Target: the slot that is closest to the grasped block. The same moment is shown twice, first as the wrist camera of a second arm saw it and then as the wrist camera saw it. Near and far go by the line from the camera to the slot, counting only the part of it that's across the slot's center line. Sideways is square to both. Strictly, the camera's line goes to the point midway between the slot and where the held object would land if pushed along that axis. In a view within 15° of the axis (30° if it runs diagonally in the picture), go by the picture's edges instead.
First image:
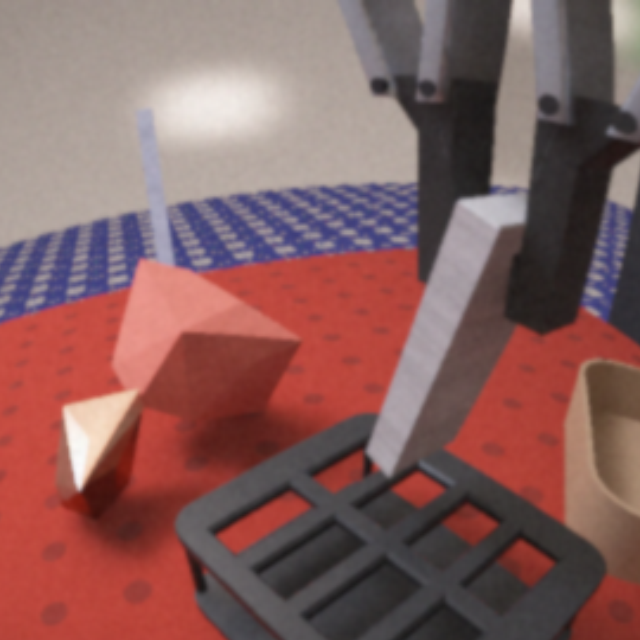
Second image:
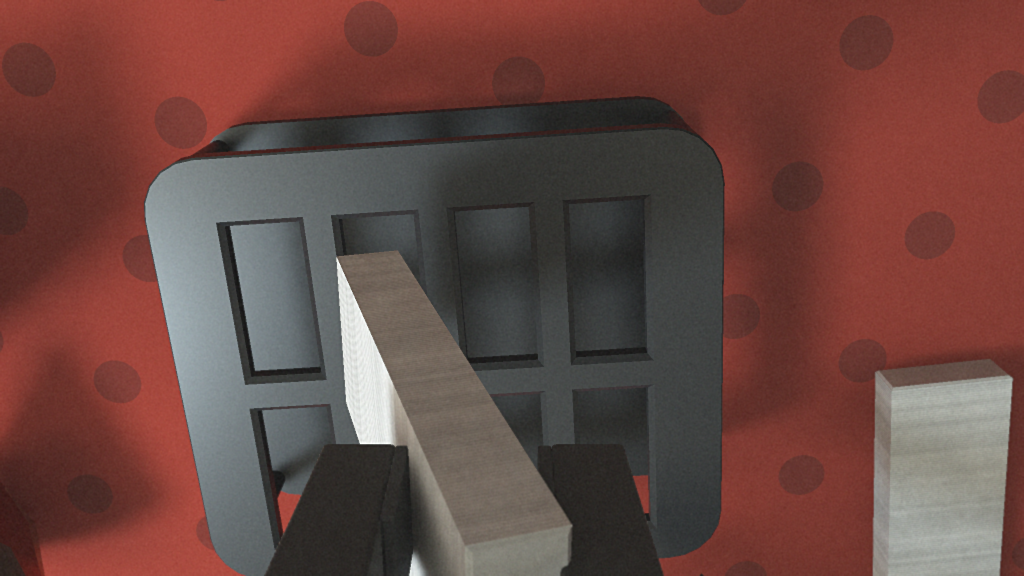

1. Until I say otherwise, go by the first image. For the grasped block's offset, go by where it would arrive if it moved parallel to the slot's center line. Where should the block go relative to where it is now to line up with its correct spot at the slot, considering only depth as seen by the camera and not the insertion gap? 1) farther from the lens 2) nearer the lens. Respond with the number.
2
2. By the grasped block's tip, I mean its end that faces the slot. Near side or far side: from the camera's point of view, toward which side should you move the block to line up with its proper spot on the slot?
Near side
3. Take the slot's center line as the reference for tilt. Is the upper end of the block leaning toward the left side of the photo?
No
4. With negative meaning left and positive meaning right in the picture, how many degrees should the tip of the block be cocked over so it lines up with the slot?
12°
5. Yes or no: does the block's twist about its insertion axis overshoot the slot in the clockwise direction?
Yes
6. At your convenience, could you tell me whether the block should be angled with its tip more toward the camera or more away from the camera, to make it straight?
Toward
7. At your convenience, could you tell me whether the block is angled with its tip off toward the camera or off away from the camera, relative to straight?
Away
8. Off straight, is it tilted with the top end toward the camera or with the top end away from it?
Top toward
